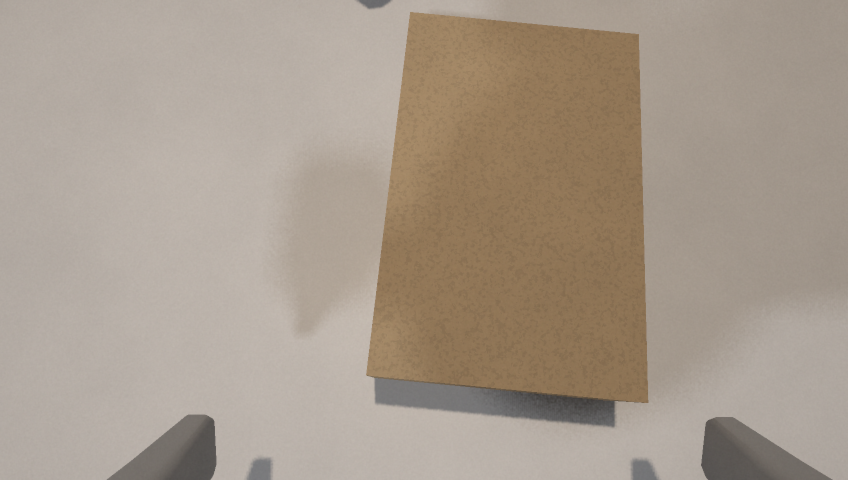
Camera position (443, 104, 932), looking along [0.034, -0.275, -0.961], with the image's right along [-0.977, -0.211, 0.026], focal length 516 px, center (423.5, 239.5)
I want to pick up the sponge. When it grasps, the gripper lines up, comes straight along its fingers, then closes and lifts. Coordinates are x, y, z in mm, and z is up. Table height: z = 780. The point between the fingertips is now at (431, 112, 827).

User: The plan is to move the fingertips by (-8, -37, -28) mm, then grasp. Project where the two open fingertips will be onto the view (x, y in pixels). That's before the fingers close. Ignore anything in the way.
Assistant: (330, 288) and (684, 291)

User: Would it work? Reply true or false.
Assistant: true
